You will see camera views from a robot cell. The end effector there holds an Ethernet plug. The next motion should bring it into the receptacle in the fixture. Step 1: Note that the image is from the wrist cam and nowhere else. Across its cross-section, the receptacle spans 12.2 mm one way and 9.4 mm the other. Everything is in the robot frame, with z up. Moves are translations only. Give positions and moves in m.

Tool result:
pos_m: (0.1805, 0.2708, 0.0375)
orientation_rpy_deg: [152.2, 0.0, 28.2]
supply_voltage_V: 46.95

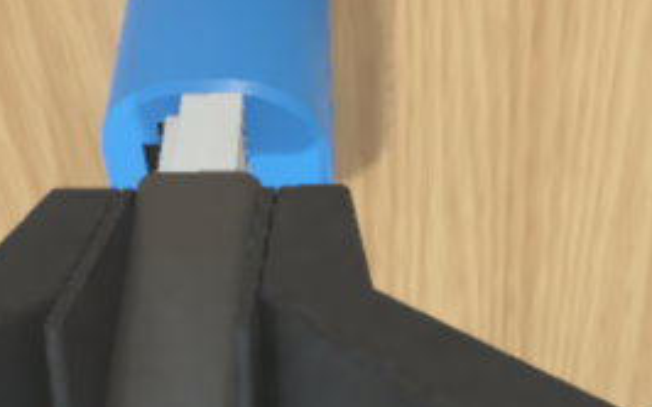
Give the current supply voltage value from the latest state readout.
46.95 V

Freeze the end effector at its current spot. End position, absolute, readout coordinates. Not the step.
(0.1805, 0.2708, 0.0375)
